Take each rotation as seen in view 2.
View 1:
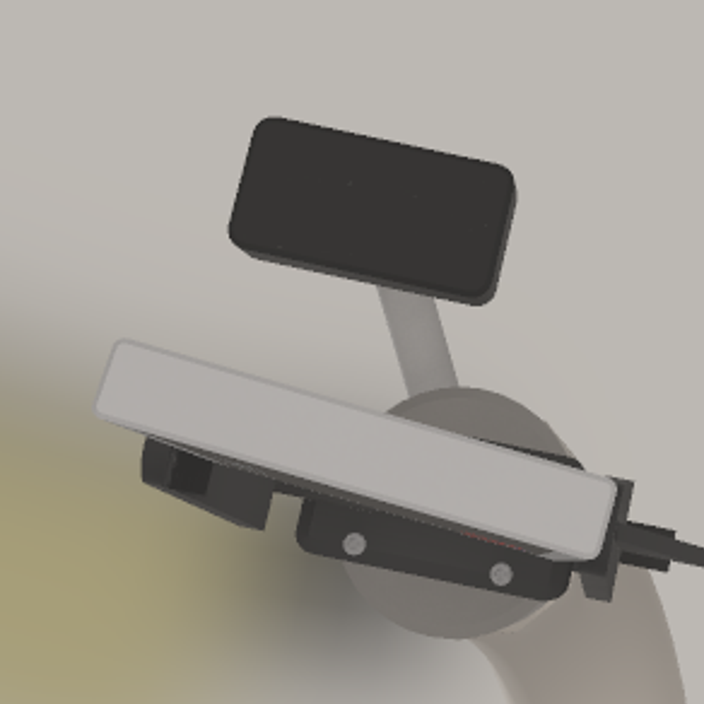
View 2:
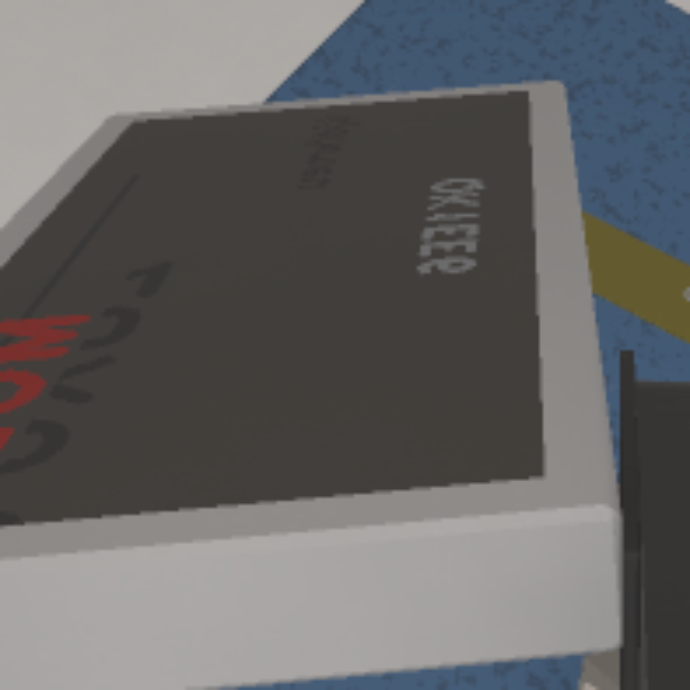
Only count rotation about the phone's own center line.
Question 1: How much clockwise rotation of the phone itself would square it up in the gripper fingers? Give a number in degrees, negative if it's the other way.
4
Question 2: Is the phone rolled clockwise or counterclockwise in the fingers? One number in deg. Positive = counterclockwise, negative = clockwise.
4
